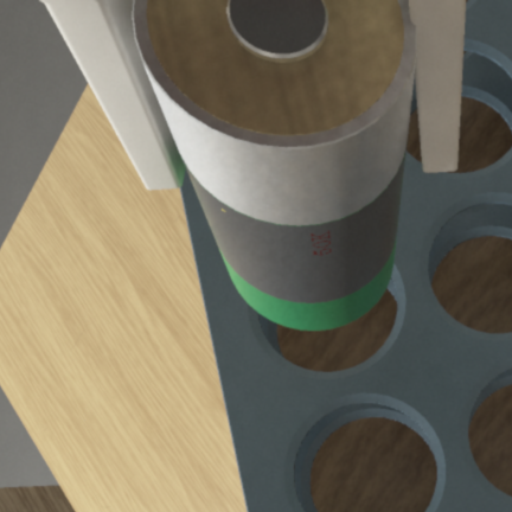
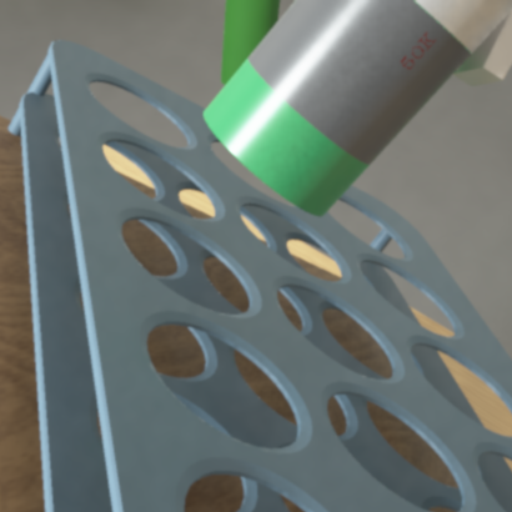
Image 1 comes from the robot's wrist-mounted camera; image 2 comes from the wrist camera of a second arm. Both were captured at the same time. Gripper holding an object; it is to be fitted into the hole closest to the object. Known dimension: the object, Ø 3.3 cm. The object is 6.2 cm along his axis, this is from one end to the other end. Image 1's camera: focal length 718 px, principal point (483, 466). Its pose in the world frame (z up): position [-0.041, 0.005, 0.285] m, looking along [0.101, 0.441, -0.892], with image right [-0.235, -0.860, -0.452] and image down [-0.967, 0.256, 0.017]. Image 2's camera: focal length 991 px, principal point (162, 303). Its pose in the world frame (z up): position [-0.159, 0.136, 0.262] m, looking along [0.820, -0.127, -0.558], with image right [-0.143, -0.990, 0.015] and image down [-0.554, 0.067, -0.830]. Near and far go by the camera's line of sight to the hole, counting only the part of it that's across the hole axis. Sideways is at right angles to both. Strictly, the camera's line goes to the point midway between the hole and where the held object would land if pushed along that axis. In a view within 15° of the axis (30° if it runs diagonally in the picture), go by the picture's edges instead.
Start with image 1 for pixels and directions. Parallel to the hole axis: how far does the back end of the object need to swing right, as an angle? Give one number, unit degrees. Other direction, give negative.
-8
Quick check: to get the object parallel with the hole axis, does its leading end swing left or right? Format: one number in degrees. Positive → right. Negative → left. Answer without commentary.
8
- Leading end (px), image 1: (311, 253)
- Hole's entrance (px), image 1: (327, 302)
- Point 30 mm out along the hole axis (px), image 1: (300, 250)
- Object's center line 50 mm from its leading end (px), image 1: (288, 83)
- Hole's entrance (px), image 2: (190, 260)
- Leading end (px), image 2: (263, 164)
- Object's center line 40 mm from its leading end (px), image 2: (398, 8)
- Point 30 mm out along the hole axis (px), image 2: (266, 148)
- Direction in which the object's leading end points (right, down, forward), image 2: [-0.62, 0.71, 0.34]
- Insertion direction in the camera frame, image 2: [-0.51, 0.75, 0.42]
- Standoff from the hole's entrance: 26.7 mm
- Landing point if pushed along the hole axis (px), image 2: (196, 262)
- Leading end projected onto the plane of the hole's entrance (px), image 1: (333, 299)
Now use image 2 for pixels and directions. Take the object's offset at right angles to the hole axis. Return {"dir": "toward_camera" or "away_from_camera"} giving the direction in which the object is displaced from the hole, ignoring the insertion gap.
{"dir": "away_from_camera"}
